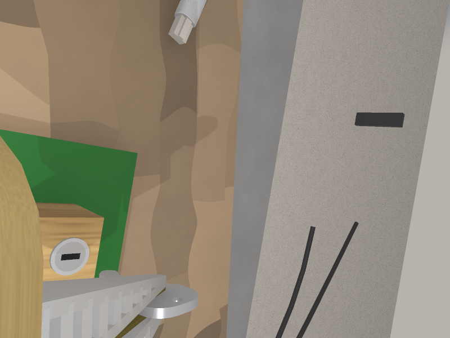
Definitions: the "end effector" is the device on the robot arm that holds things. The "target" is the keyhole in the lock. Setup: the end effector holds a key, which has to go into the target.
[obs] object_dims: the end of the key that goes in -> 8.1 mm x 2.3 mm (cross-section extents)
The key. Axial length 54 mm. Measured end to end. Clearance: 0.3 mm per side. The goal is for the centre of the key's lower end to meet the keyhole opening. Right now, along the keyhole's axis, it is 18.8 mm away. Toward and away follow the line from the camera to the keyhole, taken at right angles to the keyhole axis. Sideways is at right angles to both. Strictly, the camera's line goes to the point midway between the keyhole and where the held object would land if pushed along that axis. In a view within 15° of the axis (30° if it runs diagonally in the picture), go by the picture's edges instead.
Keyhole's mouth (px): (70, 256)
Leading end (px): (104, 273)
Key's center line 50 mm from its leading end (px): (176, 304)
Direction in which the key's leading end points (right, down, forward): [-0.74, -0.01, 0.68]
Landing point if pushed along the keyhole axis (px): (86, 259)
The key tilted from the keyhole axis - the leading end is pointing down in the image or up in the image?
Down
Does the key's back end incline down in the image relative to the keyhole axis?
No
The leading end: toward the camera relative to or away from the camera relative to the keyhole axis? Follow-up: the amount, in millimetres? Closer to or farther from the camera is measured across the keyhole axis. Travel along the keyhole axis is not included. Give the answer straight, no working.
Away, 7.5 mm
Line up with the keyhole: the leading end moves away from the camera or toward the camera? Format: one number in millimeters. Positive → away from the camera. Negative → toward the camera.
-7.5
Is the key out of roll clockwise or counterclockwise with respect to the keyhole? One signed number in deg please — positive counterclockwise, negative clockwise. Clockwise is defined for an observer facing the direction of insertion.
5
